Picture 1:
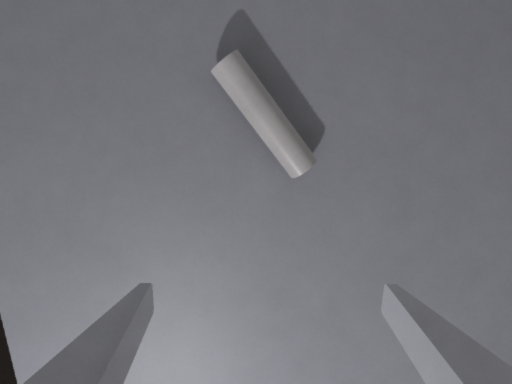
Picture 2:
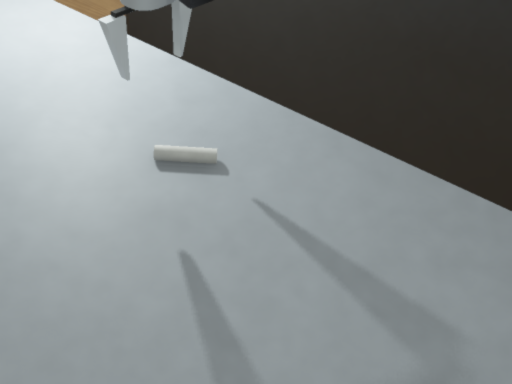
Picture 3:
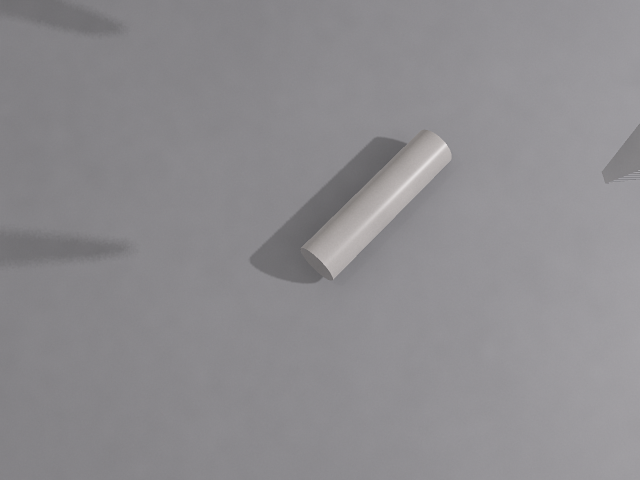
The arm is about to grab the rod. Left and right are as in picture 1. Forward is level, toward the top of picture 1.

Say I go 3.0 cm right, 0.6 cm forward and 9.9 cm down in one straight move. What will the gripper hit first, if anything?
Nothing
